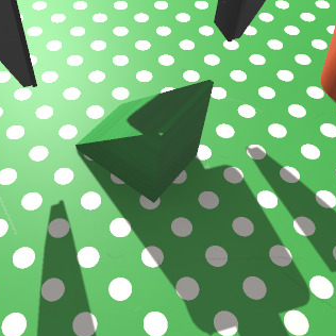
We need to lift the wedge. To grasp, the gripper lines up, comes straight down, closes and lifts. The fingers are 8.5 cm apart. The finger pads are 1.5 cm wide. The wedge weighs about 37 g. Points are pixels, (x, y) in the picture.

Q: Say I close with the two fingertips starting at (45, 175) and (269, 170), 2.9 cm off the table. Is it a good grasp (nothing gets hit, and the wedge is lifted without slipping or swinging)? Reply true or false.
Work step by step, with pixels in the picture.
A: Way in: clear.
The fingers overlap it by 1.9 cm from their tips.
They only catch its edge, so the first finger pushes it aside.
Answer: false
